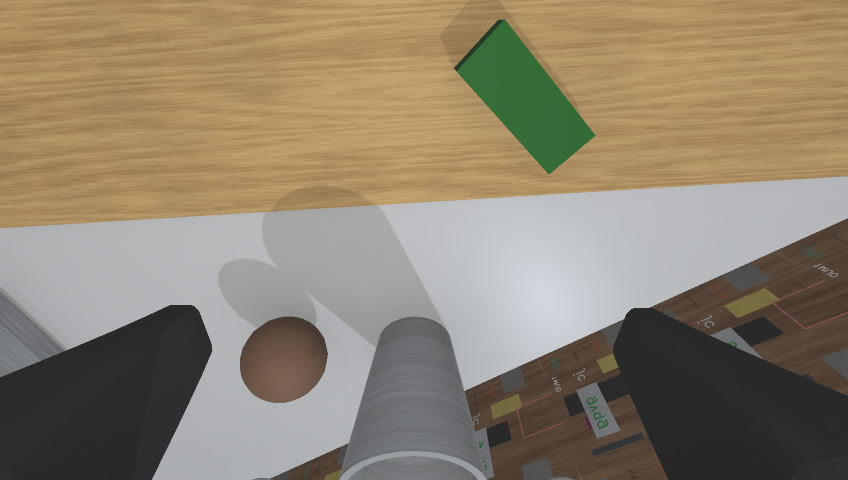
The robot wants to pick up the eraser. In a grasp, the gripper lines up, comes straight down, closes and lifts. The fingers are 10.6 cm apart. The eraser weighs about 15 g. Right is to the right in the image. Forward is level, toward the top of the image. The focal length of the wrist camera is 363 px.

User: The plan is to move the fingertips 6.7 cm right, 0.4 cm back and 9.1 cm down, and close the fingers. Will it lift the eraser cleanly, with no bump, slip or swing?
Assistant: No.

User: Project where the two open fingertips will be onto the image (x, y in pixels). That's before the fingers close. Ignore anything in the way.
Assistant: [446, 197] and [665, 200]

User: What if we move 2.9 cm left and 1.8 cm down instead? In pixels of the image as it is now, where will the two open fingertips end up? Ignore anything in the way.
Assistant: [136, 285] and [494, 288]

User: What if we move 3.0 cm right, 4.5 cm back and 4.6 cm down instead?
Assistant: [363, 330] and [610, 331]

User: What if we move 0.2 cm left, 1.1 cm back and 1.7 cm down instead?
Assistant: [238, 316] and [578, 319]

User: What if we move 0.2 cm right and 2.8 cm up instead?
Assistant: [140, 435] and [699, 435]

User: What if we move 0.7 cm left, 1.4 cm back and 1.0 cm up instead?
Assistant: [175, 398] and [595, 399]

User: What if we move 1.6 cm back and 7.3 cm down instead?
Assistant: [299, 238] and [532, 241]

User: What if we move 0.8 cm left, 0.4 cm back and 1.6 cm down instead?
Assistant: [210, 300] and [564, 302]
